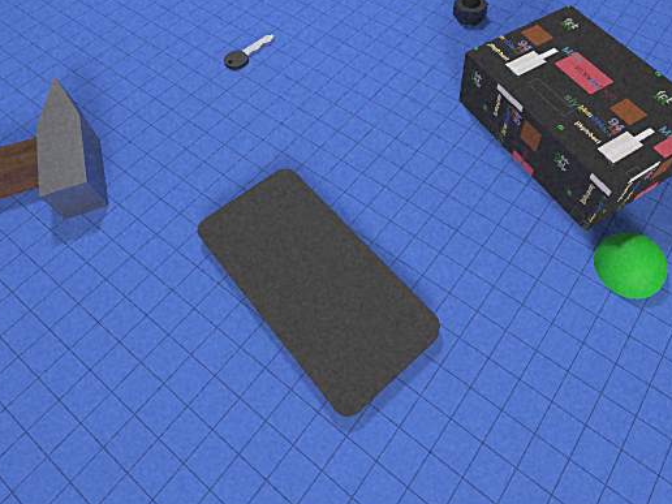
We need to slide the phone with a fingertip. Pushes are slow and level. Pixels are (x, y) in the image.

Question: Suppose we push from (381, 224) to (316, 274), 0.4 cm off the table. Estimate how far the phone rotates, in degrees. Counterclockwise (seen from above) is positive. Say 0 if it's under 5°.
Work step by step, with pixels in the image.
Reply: In the image, it goes mostly left.
The center of mass is at (312, 276).
The push's line passes through the center of mass.
Pushing left, through the center of mass, slides it with almost no turn.
Answer: 0
